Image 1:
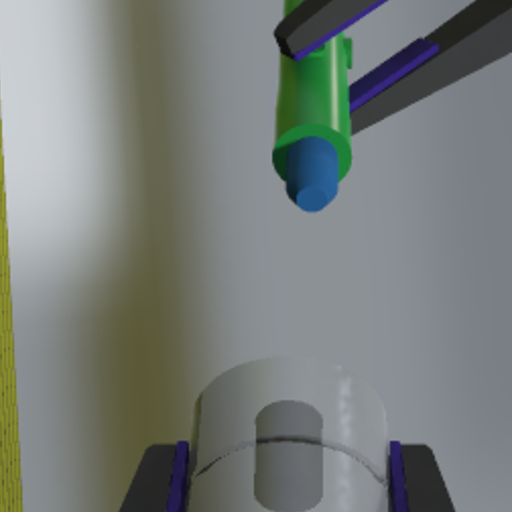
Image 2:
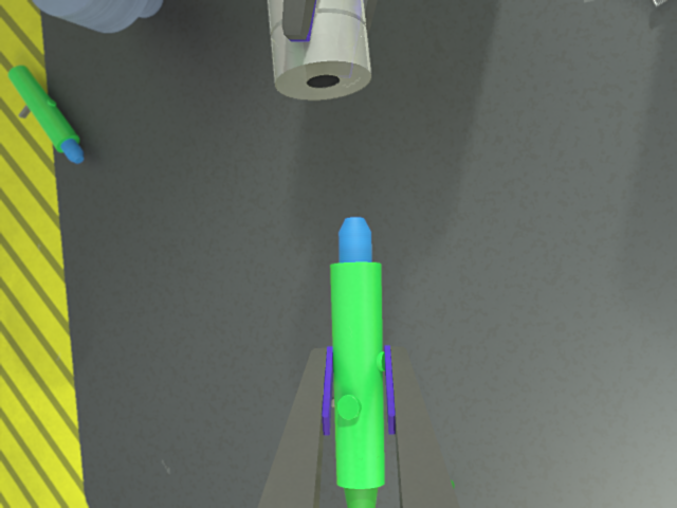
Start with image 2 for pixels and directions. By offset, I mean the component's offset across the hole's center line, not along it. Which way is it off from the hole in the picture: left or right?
Right

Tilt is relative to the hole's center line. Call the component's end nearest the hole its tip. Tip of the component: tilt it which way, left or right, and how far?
4° to the left

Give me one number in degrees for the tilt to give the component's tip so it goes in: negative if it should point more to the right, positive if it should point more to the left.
+4°

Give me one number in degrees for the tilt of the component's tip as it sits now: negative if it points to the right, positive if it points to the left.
-4°

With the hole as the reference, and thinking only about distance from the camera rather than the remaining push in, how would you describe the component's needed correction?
Further from the camera

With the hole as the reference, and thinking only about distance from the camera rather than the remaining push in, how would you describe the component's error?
Closer to the camera than the target

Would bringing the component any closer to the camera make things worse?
Yes
